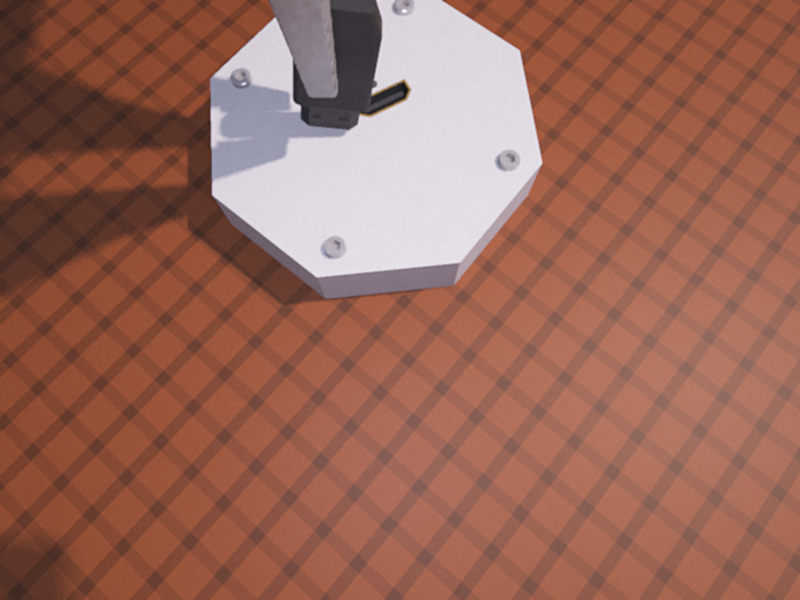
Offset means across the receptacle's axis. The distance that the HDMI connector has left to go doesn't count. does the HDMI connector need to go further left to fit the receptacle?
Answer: no
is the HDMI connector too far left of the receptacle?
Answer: yes
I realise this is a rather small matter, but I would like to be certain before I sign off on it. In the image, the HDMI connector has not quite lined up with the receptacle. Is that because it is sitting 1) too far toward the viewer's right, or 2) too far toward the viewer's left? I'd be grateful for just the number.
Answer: 2
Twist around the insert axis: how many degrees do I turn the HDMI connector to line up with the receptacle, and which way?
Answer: 29°, counterclockwise
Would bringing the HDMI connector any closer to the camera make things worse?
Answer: Yes
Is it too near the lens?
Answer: Yes
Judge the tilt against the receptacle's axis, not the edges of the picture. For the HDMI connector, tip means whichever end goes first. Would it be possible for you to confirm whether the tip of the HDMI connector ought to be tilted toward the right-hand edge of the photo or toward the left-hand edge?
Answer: It ought to be tilted toward the right-hand edge.
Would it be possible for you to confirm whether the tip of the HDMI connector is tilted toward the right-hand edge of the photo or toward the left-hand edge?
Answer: It is tilted toward the left-hand edge.
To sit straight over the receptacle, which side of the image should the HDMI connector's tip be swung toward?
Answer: Right
